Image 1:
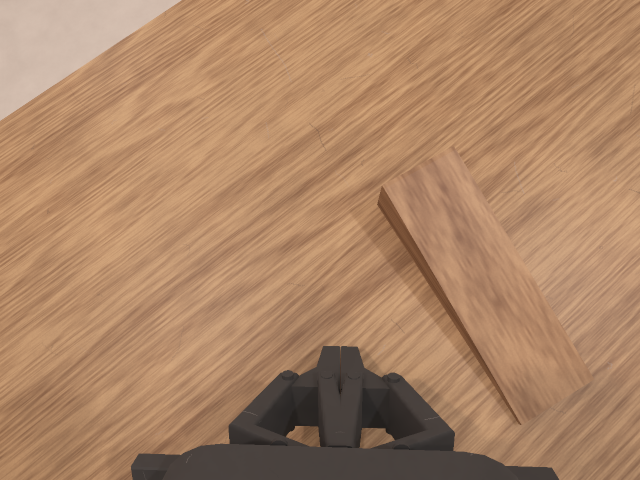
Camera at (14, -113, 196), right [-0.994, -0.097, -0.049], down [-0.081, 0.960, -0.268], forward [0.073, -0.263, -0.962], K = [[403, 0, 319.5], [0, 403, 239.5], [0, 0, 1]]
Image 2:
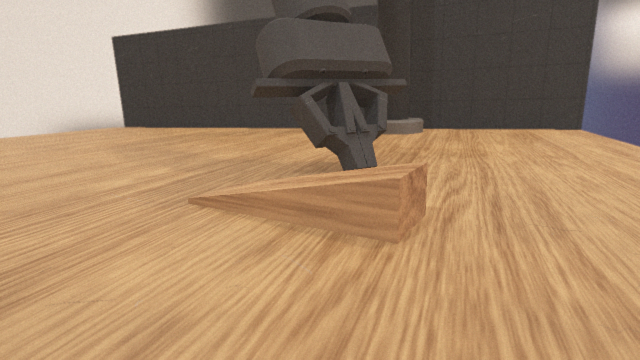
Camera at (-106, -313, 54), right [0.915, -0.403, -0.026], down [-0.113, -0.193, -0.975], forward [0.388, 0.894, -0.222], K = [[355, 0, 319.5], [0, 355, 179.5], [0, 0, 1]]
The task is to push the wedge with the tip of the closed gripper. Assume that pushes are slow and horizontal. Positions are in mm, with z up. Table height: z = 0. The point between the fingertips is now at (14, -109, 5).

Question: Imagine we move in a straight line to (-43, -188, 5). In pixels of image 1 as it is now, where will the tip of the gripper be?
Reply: (468, 207)

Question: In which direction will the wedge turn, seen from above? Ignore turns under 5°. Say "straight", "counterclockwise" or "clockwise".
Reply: clockwise

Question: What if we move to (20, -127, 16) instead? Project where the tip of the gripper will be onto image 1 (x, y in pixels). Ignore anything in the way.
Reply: (331, 319)

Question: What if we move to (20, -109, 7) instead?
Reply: (326, 362)
